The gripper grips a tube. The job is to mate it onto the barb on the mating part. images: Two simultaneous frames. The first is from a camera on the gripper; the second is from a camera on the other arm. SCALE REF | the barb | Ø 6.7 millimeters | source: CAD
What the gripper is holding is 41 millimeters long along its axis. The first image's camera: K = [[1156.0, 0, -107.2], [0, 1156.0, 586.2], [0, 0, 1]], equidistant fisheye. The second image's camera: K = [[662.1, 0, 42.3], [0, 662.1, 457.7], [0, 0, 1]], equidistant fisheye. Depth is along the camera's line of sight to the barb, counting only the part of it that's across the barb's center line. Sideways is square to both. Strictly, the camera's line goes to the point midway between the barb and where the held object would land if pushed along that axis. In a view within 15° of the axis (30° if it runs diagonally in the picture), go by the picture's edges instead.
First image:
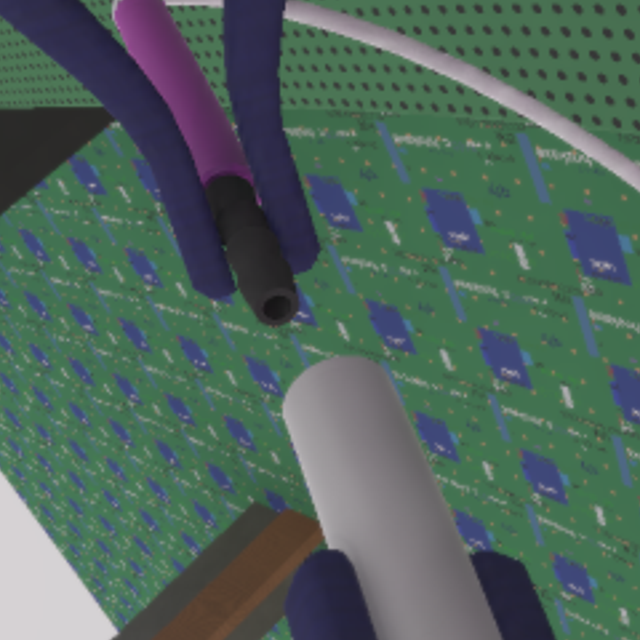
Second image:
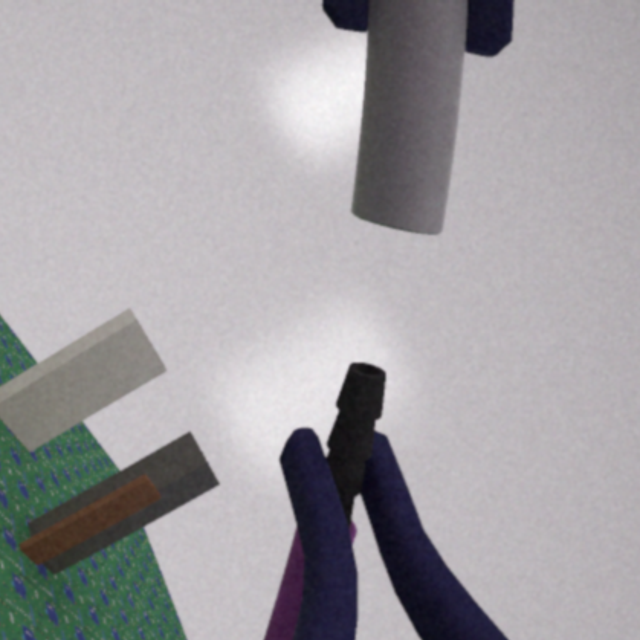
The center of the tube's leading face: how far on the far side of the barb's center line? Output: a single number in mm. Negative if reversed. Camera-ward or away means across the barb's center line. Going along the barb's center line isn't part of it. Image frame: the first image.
-3.0
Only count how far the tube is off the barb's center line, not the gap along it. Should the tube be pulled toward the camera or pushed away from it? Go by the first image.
pushed
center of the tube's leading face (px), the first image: [337, 399]
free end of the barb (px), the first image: [277, 307]
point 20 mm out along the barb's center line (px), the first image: [325, 427]
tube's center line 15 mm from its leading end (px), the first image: [381, 511]
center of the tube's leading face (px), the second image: [396, 222]
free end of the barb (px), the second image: [367, 369]
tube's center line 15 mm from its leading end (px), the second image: [411, 94]
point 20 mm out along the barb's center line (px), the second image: [395, 218]
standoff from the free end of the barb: 20.0 mm
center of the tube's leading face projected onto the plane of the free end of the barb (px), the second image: [366, 380]
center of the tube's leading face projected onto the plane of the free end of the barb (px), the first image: [285, 280]
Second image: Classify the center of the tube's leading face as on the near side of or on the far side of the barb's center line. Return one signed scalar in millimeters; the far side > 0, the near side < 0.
-3.6
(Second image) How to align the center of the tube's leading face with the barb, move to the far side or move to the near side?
far side
